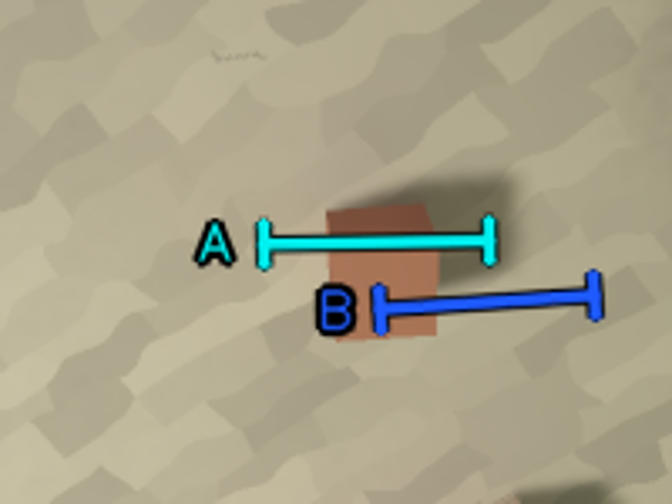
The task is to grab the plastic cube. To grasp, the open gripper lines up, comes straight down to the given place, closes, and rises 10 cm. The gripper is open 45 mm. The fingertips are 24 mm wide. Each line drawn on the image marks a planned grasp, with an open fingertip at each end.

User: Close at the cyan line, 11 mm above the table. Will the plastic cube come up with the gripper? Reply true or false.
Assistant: true
